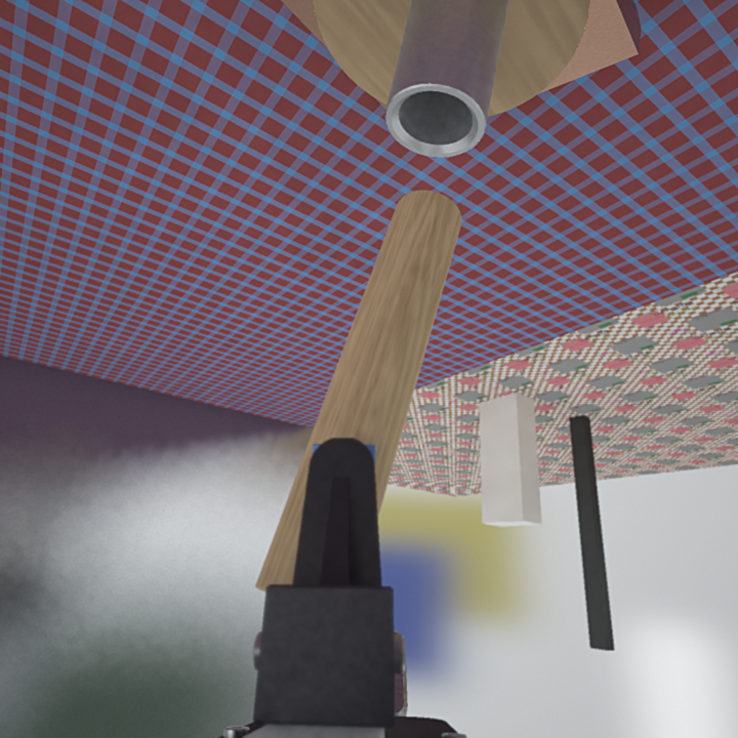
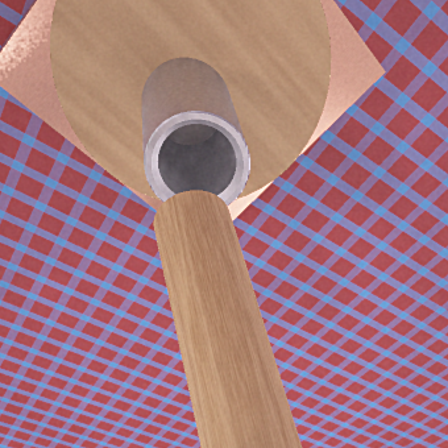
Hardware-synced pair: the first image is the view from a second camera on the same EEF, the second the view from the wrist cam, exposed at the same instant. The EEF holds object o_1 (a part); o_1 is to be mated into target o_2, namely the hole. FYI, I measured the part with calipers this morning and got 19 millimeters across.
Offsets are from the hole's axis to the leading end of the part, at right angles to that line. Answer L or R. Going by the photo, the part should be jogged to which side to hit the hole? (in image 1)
L

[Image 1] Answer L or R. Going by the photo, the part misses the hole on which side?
R

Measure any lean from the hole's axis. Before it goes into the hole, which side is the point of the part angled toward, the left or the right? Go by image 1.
It's angled toward the right.

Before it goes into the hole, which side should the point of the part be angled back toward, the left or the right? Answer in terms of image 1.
It should be angled back toward the left.

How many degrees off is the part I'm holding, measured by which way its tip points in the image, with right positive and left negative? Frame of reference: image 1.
4.9°

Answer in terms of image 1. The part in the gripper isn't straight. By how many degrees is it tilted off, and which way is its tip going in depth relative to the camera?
14.5°, tip away from the camera

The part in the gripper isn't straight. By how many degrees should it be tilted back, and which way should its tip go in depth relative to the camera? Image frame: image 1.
14.5°, tip toward the camera

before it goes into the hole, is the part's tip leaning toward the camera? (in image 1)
no
